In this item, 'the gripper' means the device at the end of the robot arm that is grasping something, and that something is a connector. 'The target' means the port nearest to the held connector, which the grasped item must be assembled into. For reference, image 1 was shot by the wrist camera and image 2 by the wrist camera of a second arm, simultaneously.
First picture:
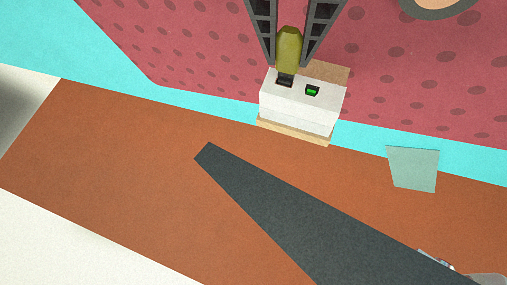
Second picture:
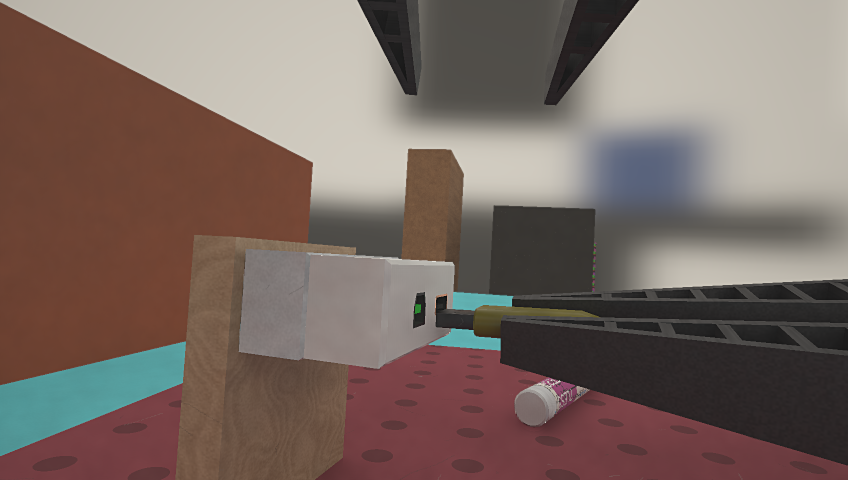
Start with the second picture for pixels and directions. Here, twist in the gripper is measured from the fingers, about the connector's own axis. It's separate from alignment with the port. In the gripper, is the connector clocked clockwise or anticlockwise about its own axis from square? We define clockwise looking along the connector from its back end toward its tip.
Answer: Clockwise
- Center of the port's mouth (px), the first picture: (283,82)
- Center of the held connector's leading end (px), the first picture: (285,78)
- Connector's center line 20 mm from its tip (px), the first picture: (287,61)
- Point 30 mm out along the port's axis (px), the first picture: (286,55)
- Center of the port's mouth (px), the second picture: (441,304)
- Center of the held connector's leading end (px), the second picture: (441,317)
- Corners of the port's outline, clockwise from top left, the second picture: (436,297), (447,295), (446,310), (435,313)
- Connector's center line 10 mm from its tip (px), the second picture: (472,319)
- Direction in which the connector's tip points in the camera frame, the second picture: [-0.95, -0.01, 0.32]
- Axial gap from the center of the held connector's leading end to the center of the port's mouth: 0.2 mm
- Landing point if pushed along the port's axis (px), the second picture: (440,317)
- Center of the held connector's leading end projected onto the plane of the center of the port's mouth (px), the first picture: (285,78)
